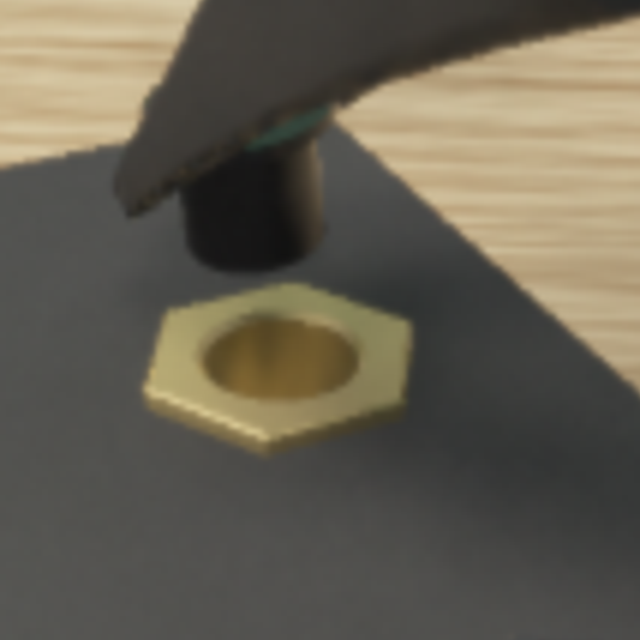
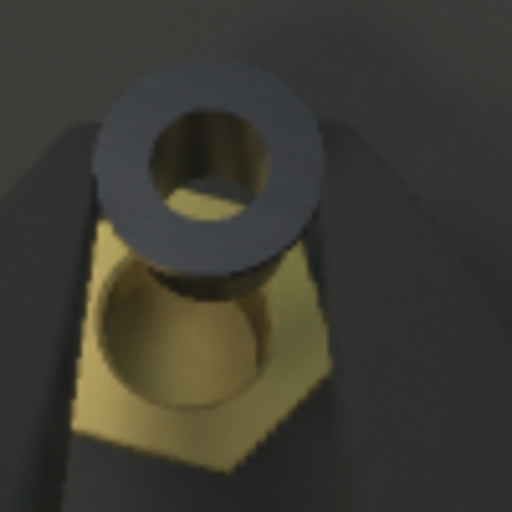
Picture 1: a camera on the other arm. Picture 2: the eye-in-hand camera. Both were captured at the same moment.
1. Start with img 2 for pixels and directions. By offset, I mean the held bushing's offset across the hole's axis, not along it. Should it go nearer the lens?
Yes
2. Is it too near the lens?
No
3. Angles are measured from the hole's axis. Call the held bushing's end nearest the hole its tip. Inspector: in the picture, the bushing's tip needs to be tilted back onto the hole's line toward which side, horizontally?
Left
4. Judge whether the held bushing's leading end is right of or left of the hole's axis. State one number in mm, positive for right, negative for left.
0.0
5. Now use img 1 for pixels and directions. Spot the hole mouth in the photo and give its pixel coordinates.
(280, 353)
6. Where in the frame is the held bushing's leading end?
(255, 235)
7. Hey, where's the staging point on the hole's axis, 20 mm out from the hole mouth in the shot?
(278, 200)
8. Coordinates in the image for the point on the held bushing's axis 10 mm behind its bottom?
(246, 160)
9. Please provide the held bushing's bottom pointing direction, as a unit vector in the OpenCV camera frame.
[0.11, 0.82, 0.56]
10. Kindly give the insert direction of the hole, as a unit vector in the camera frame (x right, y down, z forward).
[0.02, 0.86, 0.51]
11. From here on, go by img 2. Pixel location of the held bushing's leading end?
(213, 227)
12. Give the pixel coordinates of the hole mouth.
(187, 320)
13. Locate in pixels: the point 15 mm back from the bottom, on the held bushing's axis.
(209, 175)
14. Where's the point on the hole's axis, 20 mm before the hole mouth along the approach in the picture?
(203, 263)
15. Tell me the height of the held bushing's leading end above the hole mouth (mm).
12.4 mm
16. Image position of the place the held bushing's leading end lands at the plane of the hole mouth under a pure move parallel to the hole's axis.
(202, 264)
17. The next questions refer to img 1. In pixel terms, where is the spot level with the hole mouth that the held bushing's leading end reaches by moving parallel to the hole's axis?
(257, 326)
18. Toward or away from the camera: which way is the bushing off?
Away from the camera
